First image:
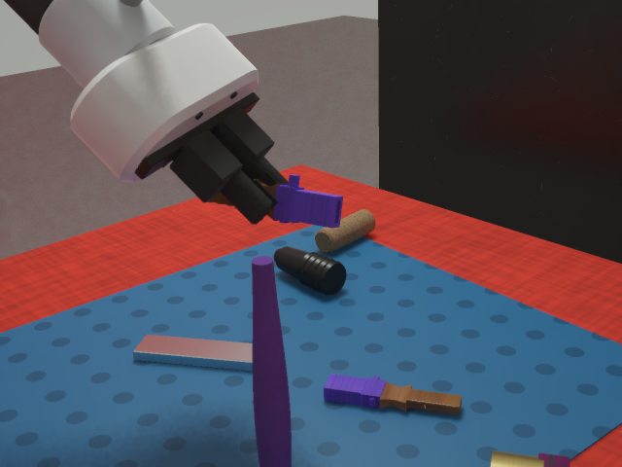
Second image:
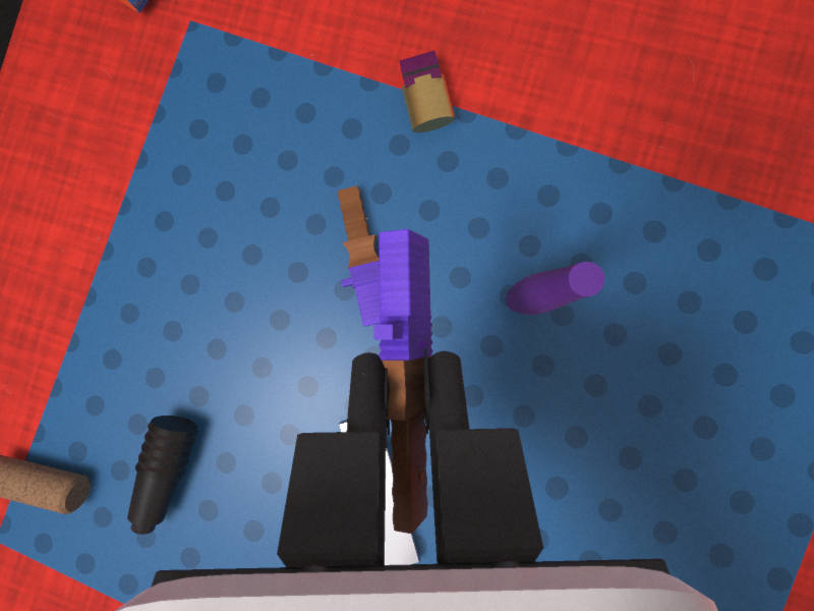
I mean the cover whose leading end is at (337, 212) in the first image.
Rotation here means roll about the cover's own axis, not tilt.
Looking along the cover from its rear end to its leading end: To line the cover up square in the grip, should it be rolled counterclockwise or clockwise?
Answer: Clockwise
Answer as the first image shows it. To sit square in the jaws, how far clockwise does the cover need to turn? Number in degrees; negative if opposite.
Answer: -23
